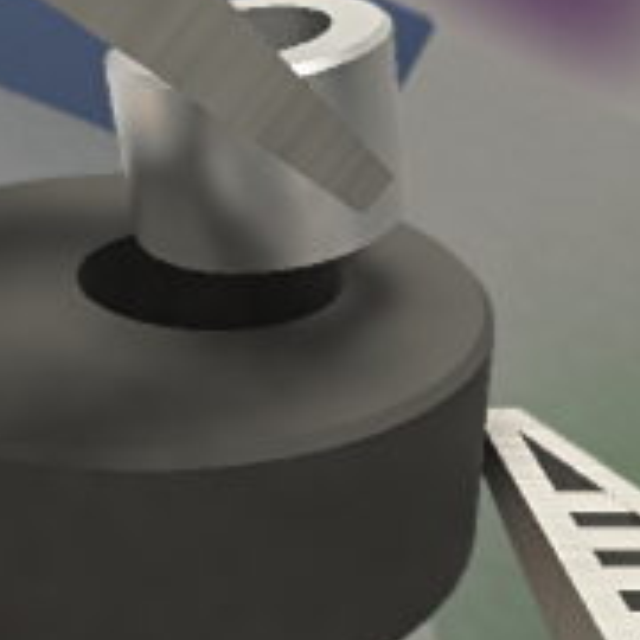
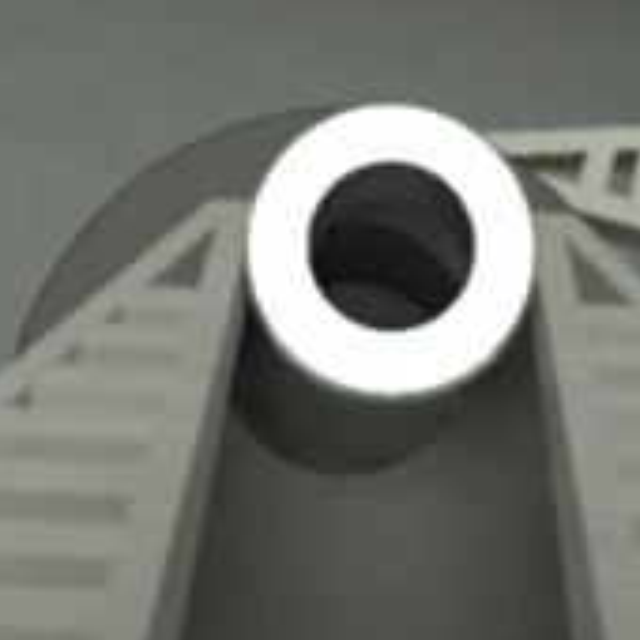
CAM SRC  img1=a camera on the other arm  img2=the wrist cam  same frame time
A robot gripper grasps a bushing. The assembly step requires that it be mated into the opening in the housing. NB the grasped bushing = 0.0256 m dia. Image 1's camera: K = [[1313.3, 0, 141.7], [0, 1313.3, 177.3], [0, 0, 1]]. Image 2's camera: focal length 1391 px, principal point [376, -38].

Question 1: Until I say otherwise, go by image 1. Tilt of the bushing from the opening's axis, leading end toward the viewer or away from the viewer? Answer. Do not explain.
Away

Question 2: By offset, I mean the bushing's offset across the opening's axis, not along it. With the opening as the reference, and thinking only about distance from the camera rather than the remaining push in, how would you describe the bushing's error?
Closer to the camera than the target

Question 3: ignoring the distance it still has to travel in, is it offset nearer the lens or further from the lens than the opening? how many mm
nearer the lens, 2.1 mm
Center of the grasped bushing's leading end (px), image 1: [269, 209]
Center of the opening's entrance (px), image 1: [209, 273]
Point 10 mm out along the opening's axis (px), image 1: [211, 176]
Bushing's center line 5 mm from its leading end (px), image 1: [262, 160]
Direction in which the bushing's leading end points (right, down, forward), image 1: [0.16, 0.91, 0.37]
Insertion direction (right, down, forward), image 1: [0.00, 0.95, 0.32]
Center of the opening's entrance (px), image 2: [346, 341]
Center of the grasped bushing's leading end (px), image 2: [388, 276]
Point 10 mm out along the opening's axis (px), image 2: [344, 311]
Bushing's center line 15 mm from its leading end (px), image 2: [390, 249]
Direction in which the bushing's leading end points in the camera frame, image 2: [-0.01, 0.37, 0.93]
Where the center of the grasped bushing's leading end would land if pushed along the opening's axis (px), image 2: [387, 300]
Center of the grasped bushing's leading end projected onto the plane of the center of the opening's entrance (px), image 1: [267, 284]
